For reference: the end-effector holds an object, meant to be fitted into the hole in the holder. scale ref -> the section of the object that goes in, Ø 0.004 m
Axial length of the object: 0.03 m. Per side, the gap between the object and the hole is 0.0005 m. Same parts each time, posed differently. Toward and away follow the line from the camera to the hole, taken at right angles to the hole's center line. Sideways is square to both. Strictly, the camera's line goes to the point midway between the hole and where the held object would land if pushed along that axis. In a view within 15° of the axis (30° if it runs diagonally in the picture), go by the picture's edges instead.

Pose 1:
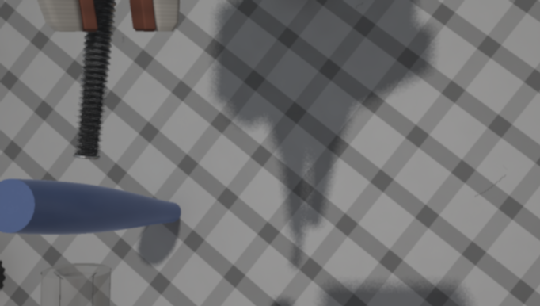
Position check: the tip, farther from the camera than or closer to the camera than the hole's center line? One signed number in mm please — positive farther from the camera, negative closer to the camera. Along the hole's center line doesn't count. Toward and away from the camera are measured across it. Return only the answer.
-5.8
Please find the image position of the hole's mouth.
(77, 270)
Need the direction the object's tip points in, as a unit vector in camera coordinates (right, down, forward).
[-0.13, 0.99, 0.07]
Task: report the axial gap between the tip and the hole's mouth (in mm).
19.2 mm

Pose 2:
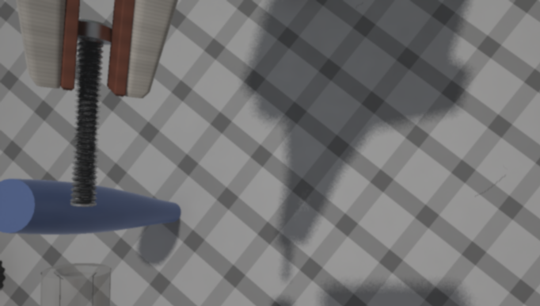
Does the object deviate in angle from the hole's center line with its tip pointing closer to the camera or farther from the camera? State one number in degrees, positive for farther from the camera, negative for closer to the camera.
1
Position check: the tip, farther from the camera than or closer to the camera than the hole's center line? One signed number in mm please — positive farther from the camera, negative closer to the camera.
1.0
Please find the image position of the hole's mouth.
(77, 270)
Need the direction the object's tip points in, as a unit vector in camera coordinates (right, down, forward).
[-0.09, 0.99, 0.09]
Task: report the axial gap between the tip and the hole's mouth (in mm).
11.0 mm

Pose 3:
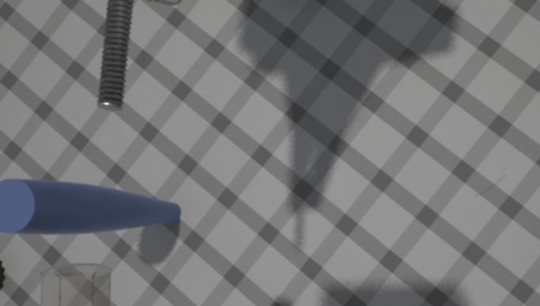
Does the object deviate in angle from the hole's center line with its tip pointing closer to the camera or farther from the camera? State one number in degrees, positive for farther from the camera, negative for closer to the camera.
-9
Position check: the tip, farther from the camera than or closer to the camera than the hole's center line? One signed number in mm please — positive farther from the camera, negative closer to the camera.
-2.9
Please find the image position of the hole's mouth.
(77, 270)
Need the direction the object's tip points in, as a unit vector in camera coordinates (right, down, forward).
[-0.06, 0.99, -0.09]
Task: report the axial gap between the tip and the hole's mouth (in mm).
27.3 mm

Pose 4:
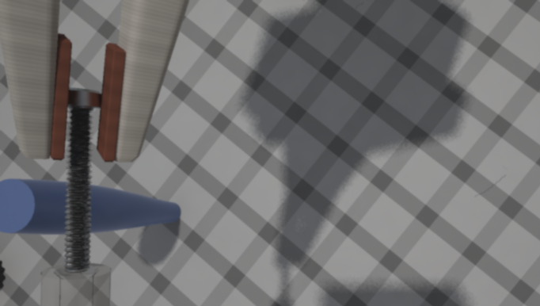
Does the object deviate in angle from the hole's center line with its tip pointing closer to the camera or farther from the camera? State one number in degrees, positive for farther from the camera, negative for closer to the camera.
0
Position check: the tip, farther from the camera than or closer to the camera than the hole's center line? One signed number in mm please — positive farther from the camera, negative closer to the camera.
0.0
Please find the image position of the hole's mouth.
(77, 270)
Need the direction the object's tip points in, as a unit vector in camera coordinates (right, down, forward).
[-0.07, 0.99, 0.08]
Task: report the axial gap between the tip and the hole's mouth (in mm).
0.2 mm

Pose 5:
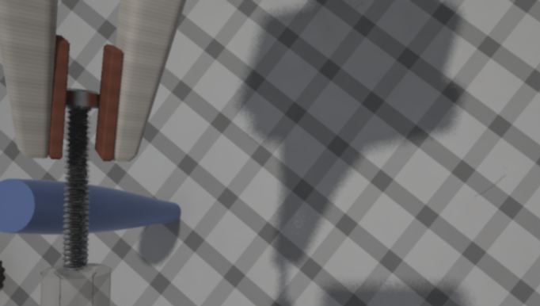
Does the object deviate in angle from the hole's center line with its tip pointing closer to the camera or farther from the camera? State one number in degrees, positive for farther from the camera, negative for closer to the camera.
0
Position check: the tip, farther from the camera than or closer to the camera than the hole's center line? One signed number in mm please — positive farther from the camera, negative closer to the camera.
1.5
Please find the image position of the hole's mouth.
(77, 270)
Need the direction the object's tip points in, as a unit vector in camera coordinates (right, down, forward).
[-0.07, 0.99, 0.08]
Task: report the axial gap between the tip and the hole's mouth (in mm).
0.2 mm

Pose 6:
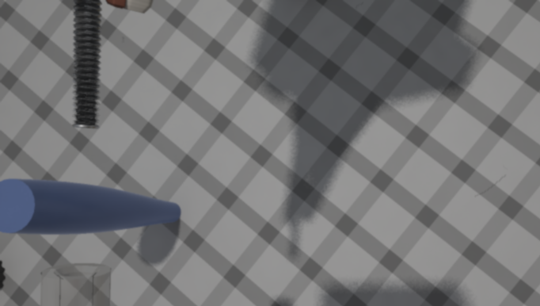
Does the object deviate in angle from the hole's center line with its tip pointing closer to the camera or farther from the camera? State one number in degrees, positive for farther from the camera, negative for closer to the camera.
0
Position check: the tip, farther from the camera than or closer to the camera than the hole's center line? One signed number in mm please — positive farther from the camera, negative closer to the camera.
-4.0
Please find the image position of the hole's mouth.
(77, 270)
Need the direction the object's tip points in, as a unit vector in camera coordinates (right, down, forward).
[-0.06, 1.00, 0.08]
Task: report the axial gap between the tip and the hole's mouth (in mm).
23.8 mm
